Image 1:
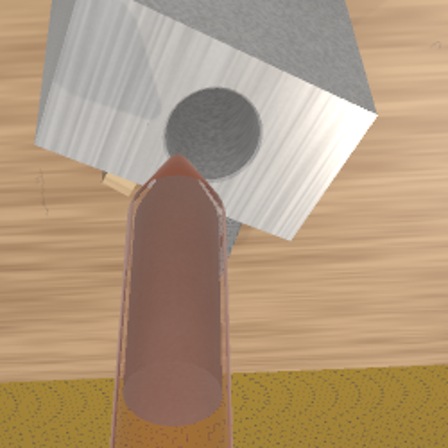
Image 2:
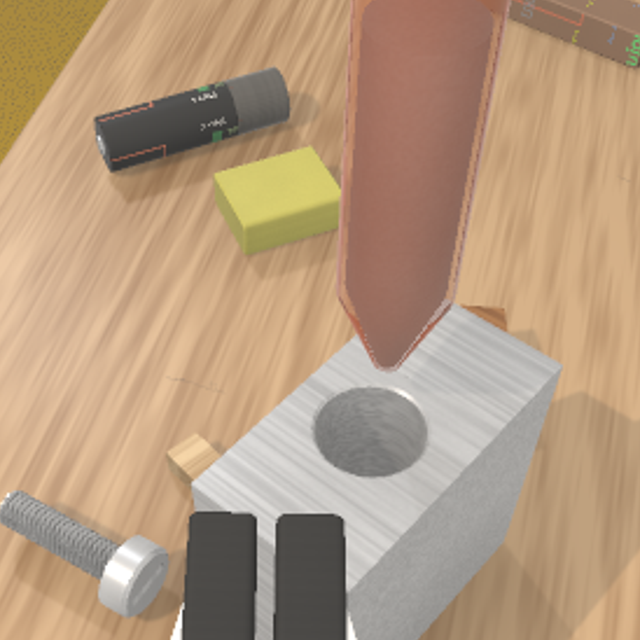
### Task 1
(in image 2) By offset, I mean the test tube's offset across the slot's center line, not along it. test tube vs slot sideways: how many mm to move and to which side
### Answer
1.6 mm, left
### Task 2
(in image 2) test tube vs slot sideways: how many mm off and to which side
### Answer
1.6 mm, right
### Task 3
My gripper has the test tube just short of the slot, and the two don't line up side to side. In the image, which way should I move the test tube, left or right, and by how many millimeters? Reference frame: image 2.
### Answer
Left, 1.6 mm
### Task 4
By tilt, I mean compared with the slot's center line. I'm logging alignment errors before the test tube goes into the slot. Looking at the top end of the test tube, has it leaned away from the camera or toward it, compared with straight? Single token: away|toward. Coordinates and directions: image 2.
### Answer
away
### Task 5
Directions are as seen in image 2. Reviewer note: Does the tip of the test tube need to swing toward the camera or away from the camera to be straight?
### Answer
The tip needs to swing 2.3° away from the camera.
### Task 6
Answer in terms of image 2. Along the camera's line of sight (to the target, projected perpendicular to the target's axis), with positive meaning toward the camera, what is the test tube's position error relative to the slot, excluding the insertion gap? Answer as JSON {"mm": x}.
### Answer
{"mm": -8.0}
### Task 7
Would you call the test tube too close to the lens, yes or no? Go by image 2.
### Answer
No
